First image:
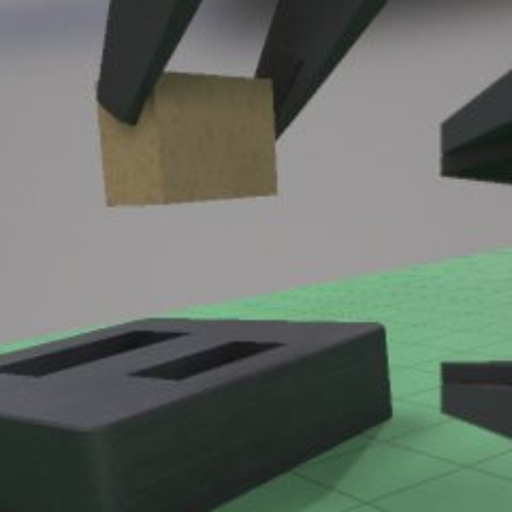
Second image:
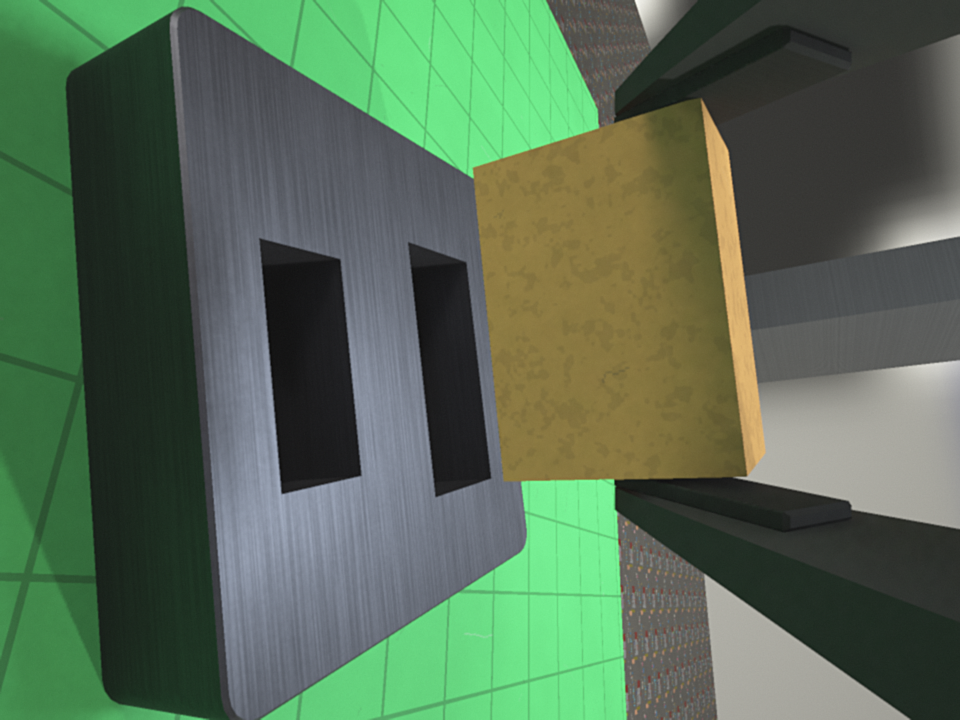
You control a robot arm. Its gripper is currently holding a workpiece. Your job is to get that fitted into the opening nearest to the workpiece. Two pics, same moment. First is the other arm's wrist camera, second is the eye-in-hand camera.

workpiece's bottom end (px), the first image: (195,200)
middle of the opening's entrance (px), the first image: (209,358)
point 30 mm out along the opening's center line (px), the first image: (195,249)
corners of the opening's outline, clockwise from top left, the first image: (123,375), (234,340), (289,343), (179,380)
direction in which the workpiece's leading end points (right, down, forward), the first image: [0.06, 0.98, 0.20]
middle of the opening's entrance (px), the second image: (313,365)
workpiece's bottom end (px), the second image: (521,326)
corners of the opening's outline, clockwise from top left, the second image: (259,238), (340,258), (361,475), (281,494)
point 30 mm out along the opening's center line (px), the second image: (454,339)
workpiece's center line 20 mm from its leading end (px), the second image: (654,305)
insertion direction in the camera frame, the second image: [-0.88, 0.14, 0.45]
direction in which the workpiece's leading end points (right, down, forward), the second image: [-0.86, 0.11, 0.49]
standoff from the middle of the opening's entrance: 43 mm
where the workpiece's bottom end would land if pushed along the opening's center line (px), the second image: (305,365)
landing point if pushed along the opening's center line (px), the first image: (215,359)

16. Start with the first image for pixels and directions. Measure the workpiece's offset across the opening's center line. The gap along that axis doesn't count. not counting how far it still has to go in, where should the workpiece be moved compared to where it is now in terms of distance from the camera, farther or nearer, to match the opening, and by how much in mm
farther, 2 mm

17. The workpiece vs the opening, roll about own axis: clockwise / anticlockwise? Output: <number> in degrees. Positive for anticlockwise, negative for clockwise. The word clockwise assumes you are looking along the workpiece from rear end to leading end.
1

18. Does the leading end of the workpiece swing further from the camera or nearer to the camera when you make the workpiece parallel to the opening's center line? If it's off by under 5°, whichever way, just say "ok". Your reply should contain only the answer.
ok

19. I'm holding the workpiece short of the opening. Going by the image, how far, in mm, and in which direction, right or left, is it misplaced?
2 mm, right

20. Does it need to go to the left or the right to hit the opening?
left
